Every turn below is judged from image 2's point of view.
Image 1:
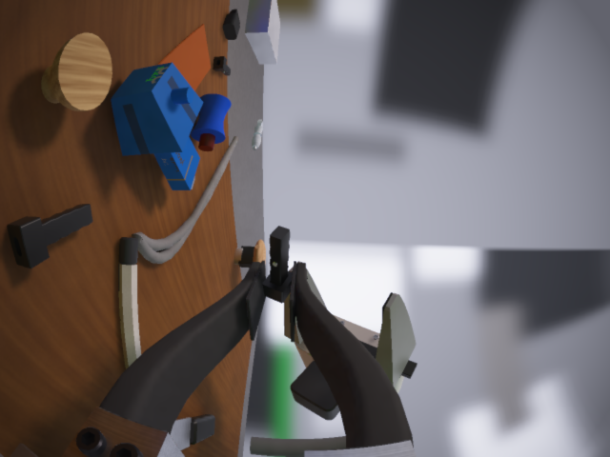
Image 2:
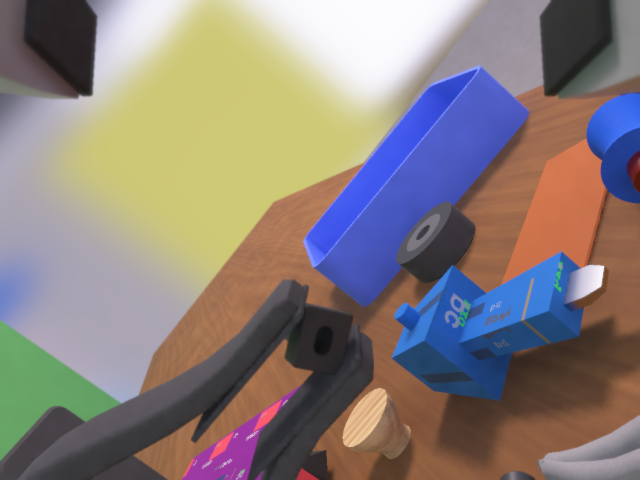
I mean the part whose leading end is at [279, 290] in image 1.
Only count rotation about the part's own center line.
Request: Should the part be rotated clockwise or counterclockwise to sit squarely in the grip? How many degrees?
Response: 24° clockwise

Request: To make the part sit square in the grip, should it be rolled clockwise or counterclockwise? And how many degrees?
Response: 24° clockwise
